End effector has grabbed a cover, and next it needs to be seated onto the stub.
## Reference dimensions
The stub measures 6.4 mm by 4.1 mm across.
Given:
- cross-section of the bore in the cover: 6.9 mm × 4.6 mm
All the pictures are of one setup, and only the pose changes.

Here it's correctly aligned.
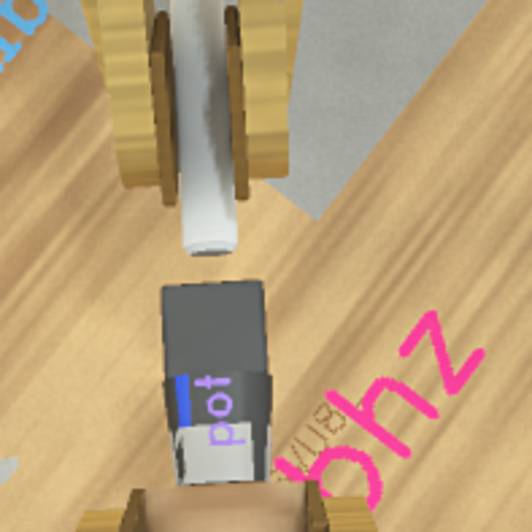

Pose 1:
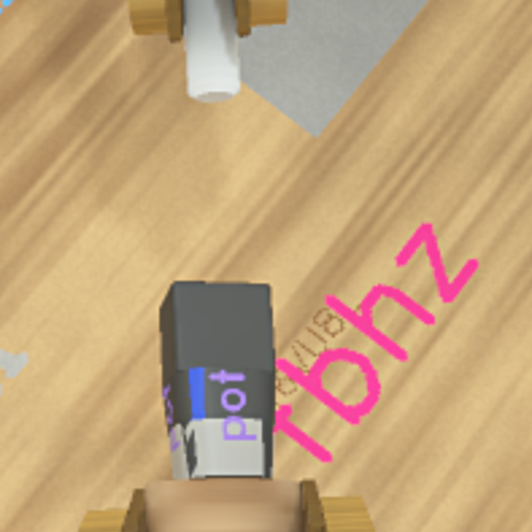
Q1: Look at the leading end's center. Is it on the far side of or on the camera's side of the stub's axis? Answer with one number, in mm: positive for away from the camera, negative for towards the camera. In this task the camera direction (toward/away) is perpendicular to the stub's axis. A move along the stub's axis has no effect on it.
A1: -1.1
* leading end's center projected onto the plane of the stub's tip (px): [202, 93]
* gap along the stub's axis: 26.0 mm

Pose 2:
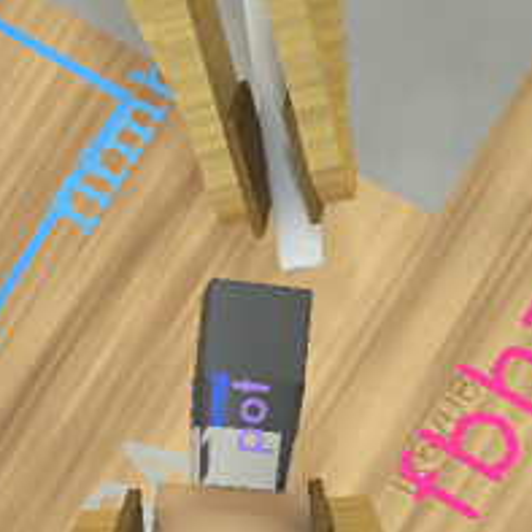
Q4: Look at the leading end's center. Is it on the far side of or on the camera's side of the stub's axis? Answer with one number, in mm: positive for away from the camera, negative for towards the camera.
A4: -34.3
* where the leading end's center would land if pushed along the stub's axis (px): [241, 183]
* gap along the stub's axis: 13.1 mm

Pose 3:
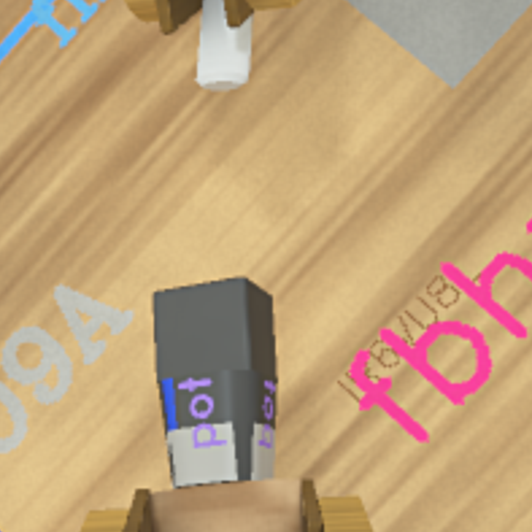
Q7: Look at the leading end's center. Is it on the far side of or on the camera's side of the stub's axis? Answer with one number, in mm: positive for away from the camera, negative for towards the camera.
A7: -1.1
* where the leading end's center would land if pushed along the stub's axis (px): [230, 82]
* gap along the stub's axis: 25.3 mm

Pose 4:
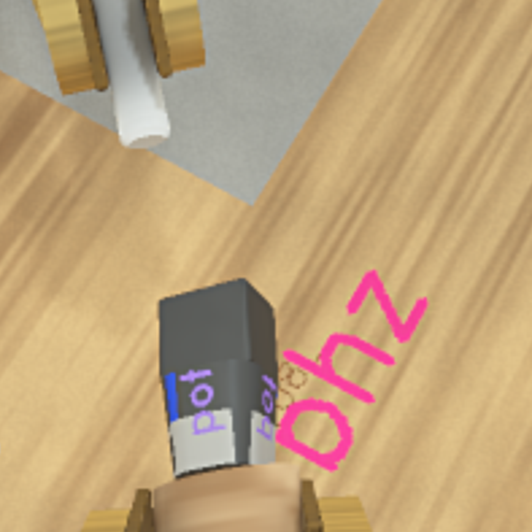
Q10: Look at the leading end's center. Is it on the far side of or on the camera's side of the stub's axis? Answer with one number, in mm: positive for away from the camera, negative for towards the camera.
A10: 1.2
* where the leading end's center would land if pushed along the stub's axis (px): [180, 140]
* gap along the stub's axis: 23.7 mm

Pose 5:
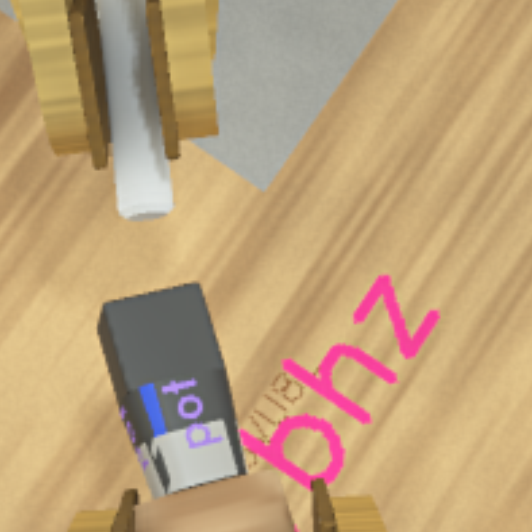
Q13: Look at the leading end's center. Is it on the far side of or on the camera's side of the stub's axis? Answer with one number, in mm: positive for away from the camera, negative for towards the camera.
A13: 2.1
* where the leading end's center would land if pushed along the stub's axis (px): [138, 223]
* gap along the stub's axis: 9.8 mm
